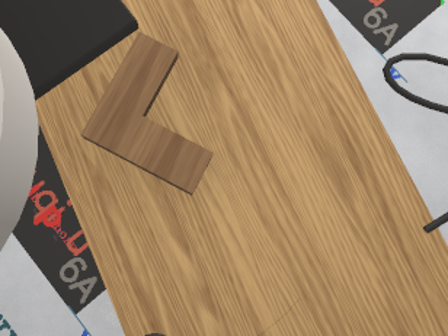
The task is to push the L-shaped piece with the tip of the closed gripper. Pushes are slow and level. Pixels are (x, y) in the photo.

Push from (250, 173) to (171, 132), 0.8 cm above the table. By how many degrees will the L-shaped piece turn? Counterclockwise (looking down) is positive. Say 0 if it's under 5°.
0
